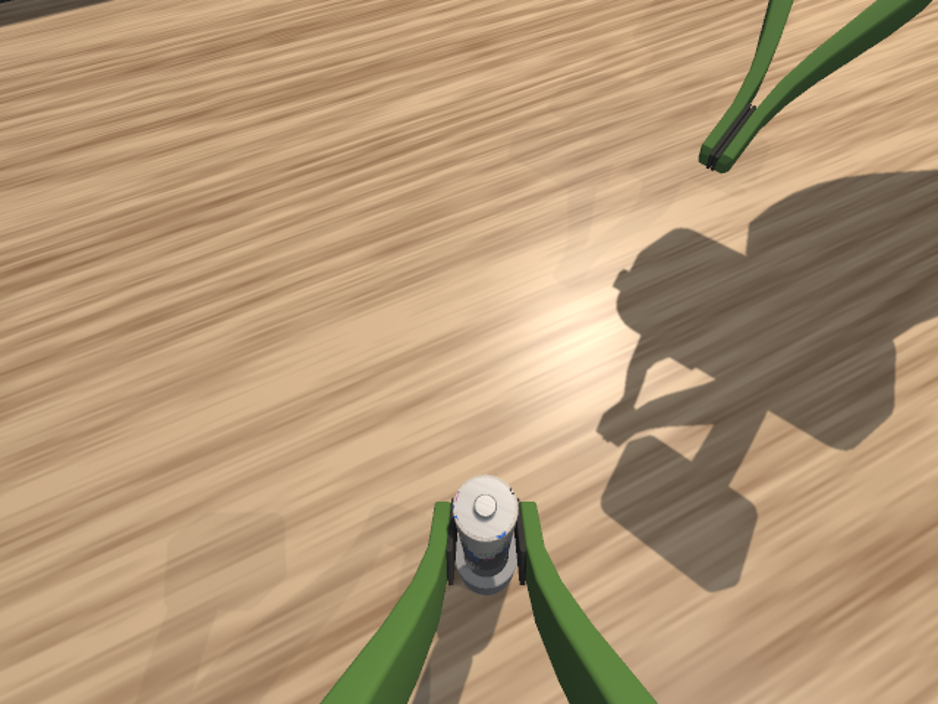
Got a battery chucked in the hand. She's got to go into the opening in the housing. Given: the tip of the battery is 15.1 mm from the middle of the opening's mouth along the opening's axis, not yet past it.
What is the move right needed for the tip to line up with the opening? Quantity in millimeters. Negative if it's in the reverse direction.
0
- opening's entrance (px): (486, 552)
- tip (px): (486, 544)
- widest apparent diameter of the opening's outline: 49 px
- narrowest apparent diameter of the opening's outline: 45 px
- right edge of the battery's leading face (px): (509, 544)
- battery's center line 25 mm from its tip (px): (485, 529)
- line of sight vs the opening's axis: 8°
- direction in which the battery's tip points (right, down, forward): [0.03, 0.51, 0.86]
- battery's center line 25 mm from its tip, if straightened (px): (485, 529)
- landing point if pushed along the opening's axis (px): (486, 552)
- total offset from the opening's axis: 0 mm
